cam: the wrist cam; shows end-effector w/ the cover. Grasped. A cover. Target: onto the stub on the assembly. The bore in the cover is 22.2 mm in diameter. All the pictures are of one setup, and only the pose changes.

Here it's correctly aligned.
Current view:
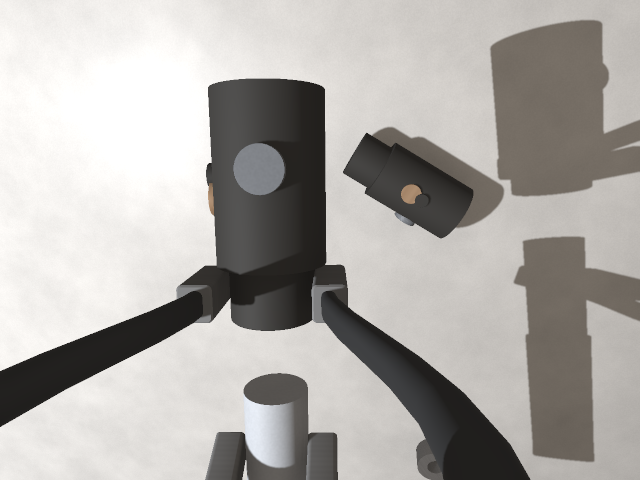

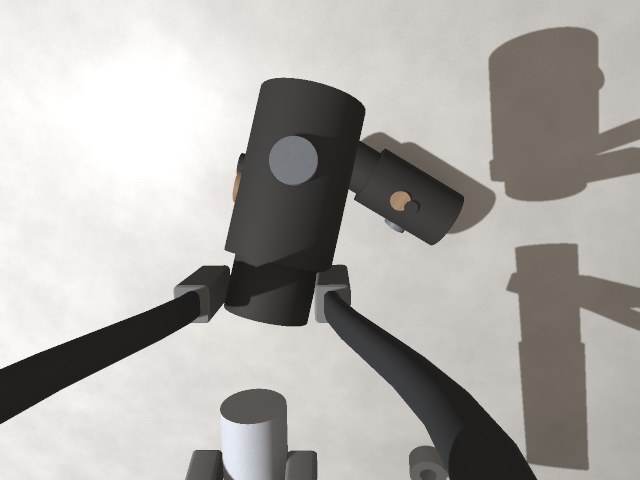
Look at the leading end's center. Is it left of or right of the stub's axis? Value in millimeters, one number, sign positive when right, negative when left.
5
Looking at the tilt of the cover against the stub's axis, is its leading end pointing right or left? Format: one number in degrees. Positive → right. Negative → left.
-14
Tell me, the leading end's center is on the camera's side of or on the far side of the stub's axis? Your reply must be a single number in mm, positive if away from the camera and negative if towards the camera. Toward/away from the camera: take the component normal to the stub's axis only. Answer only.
2
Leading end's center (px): (265, 314)
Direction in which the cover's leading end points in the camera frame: [-0.22, 0.98, -0.01]

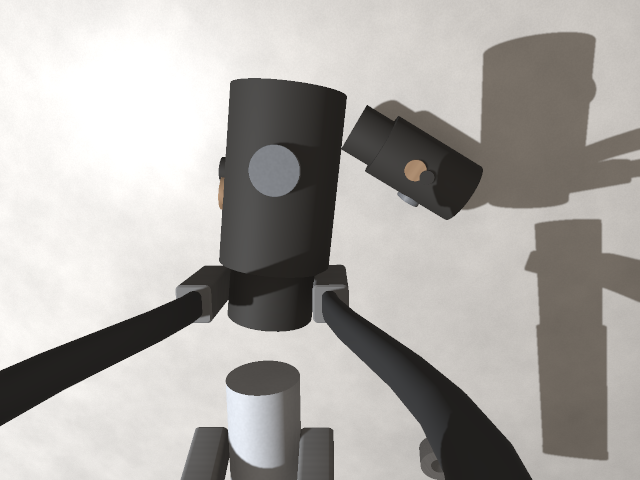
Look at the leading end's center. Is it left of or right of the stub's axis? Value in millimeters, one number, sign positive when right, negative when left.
3
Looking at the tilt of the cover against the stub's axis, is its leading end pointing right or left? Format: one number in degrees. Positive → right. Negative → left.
-6
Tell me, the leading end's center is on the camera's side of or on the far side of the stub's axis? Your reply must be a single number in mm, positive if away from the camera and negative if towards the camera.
17
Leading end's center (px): (269, 315)
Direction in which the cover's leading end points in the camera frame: [-0.10, 0.98, 0.17]

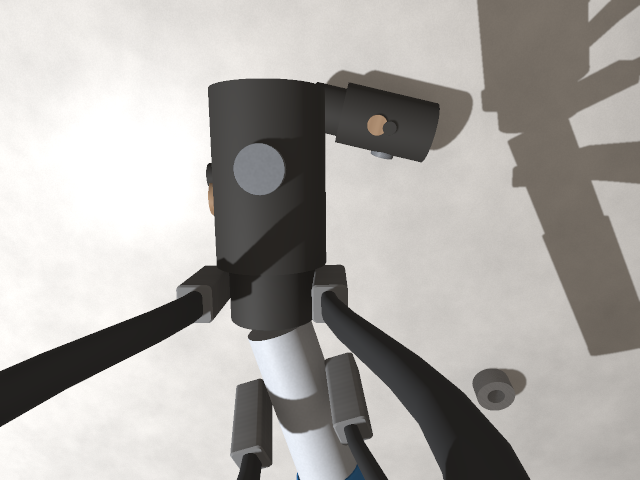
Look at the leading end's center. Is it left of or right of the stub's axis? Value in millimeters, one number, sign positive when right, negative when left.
0
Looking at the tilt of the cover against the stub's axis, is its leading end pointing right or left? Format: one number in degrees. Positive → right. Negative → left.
-17
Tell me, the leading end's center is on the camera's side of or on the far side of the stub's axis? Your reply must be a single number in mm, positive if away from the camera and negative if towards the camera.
-2
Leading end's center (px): (273, 315)
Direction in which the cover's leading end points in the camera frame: [0.01, 0.99, 0.16]

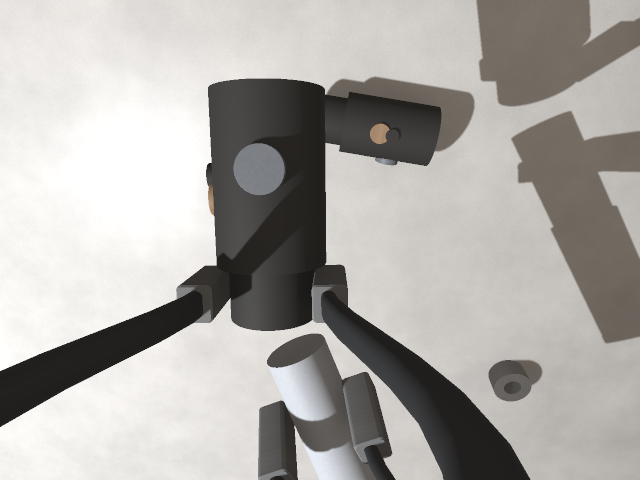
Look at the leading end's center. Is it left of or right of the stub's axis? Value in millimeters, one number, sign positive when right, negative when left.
-2
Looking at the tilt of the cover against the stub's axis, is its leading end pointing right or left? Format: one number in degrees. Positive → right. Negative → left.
-21
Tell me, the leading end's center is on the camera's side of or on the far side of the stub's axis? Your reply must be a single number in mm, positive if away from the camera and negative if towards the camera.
-5
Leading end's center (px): (273, 315)
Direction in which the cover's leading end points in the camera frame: [0.01, 0.99, 0.16]

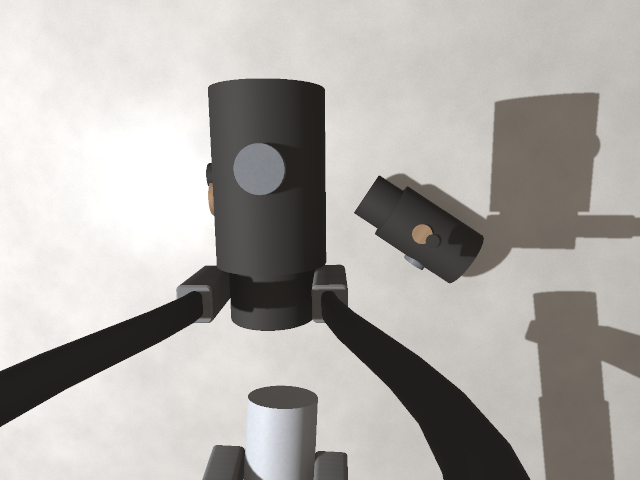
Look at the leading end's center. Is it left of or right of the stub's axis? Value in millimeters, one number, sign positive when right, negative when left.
-4
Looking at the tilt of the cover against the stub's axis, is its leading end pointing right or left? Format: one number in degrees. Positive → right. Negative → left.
4
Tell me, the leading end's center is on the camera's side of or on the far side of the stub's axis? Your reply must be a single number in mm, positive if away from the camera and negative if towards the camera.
7
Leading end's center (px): (273, 315)
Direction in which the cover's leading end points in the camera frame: [0.01, 0.99, 0.16]

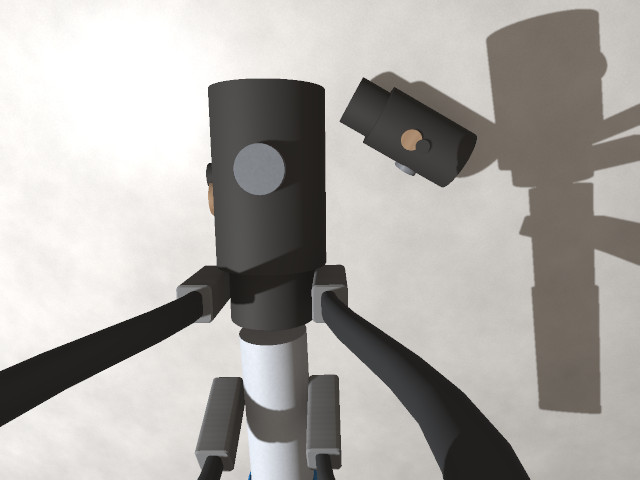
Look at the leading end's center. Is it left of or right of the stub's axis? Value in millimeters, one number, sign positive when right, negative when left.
1
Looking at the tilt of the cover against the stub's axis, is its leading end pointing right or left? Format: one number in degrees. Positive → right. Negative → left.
-2
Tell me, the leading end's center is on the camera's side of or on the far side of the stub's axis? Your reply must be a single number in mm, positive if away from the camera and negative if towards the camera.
3
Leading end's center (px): (273, 315)
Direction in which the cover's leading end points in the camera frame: [0.01, 0.99, 0.16]

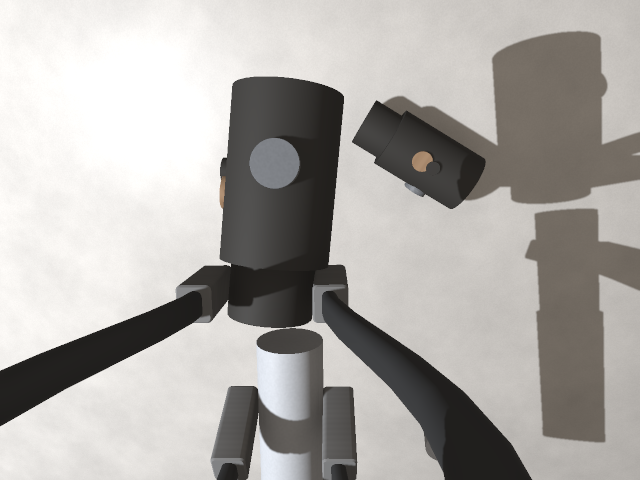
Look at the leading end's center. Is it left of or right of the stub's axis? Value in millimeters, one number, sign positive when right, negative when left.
-6
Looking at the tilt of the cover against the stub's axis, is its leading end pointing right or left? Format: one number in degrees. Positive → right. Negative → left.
-6
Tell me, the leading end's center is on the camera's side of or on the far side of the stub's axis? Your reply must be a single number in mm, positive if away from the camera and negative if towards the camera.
2
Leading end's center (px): (270, 315)
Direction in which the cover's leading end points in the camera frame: [-0.09, 0.99, 0.08]
